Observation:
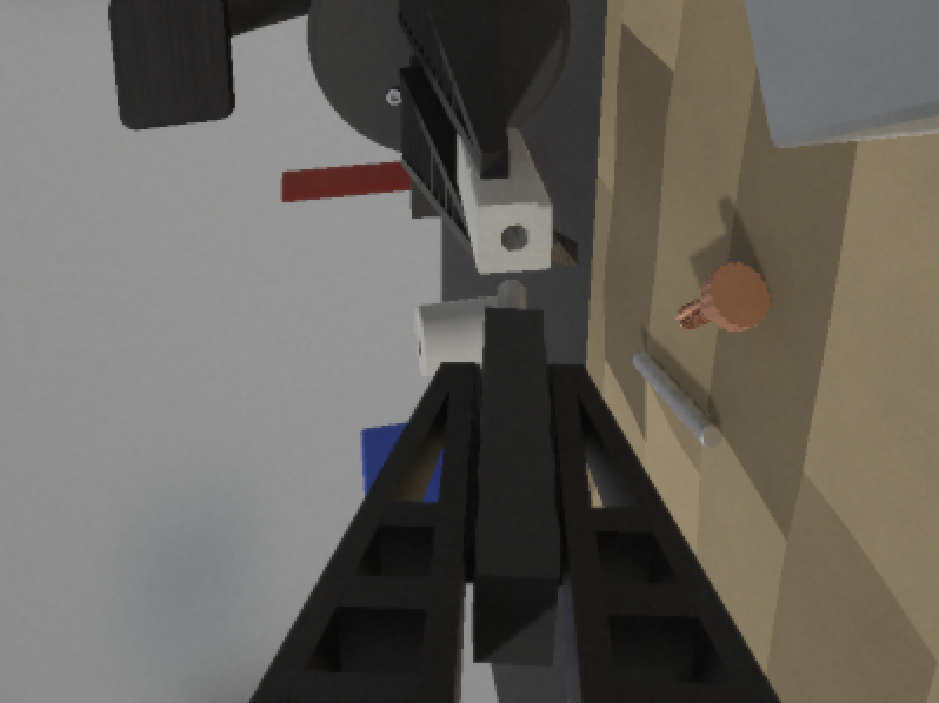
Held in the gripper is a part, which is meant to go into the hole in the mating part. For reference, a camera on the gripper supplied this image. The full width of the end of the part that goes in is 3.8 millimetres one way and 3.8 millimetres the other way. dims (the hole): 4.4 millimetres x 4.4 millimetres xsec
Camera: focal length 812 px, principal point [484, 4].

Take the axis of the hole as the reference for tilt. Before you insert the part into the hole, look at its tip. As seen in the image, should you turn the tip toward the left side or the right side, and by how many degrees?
The left side, 9.1 degrees
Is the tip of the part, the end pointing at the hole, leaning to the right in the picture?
Yes
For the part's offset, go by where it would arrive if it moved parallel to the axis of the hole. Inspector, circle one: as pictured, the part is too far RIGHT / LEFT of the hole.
Left
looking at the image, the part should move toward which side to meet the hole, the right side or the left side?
the right side
